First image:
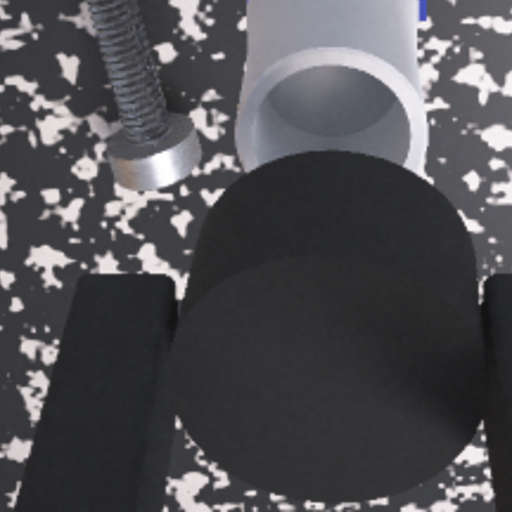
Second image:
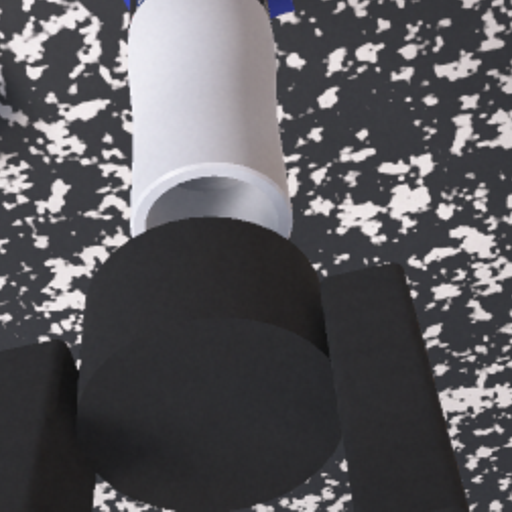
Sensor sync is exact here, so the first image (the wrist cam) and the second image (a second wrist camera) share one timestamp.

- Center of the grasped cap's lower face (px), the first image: (335, 267)
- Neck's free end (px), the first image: (331, 137)
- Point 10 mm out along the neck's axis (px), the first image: (331, 184)
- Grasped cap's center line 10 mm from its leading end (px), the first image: (329, 341)
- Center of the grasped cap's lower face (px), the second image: (204, 310)
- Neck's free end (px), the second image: (212, 226)
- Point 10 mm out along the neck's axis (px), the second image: (215, 285)
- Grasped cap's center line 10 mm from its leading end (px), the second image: (209, 380)
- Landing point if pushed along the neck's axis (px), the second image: (199, 202)
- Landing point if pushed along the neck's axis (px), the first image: (335, 173)
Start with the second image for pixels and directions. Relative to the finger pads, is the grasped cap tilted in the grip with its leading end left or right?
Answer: Left
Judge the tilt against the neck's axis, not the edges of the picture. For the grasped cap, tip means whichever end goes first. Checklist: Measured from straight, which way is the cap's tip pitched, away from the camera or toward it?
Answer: The tip is pitched 5° away from the camera.
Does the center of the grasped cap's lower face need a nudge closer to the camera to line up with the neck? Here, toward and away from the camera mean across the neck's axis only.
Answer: No
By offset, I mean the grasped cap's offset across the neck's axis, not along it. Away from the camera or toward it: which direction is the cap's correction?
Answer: Away from the camera.
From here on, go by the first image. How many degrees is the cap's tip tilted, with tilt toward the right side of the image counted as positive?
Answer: 3°
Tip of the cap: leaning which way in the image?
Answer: Right
